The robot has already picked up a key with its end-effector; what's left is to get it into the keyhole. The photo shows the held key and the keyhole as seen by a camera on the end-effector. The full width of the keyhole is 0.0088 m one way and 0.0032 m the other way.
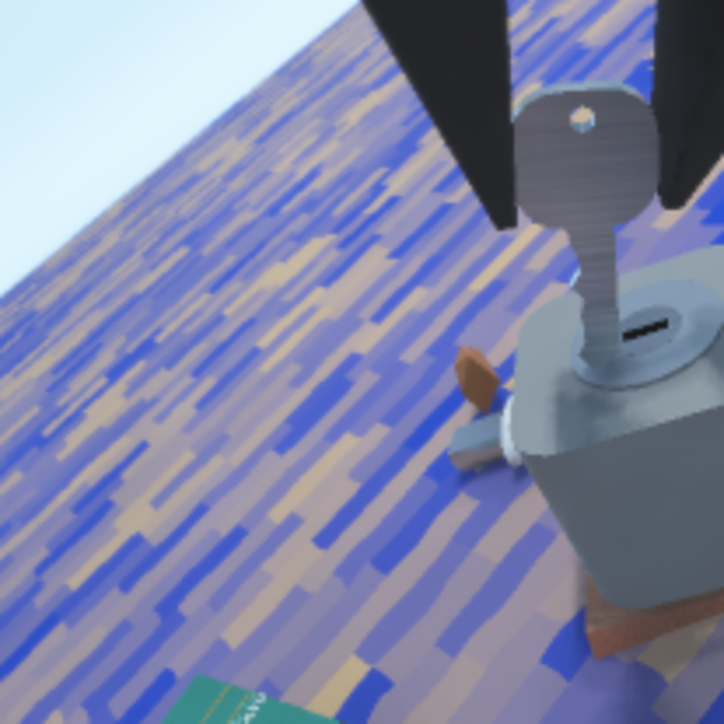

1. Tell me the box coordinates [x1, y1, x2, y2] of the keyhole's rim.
[622, 318, 668, 342]
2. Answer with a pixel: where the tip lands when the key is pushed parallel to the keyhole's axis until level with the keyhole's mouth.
[598, 365]
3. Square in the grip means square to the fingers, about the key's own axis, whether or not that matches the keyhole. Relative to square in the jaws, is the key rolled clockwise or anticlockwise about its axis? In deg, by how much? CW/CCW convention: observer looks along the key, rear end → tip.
Can't tell exactly from this view: somewhere between 30 degrees clockwise and 3 degrees anticlockwise. I'd look again from closer, or from another side.
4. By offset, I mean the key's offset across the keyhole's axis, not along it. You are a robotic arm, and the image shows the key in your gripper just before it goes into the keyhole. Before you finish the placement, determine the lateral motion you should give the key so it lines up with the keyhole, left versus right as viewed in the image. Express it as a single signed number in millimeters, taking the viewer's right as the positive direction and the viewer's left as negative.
+10.5 mm
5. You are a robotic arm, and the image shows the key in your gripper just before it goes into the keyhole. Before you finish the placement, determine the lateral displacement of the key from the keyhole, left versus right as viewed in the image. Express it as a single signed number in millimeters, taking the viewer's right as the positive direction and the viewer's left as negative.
-10.5 mm
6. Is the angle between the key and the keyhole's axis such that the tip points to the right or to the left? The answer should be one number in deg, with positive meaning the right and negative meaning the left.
-18
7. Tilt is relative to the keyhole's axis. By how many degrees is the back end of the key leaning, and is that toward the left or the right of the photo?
18°, toward the right.
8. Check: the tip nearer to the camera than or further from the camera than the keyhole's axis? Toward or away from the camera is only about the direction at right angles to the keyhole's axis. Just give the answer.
Nearer
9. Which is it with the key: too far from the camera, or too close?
Too close to the camera, 4.1 mm.
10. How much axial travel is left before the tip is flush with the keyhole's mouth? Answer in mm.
0.6 mm
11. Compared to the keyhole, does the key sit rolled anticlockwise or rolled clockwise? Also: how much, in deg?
Can't tell exactly from this view: probably between 20 degrees clockwise and 13 degrees anticlockwise. I'd look again from closer, or from another side.
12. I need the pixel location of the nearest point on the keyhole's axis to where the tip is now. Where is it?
[644, 328]
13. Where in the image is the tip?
[597, 363]
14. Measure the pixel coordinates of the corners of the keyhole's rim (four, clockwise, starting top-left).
[622, 332], [667, 318], [668, 328], [623, 342]
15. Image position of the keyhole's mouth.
[645, 330]
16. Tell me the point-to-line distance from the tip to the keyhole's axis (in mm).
11.3
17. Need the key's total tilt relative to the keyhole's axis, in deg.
18
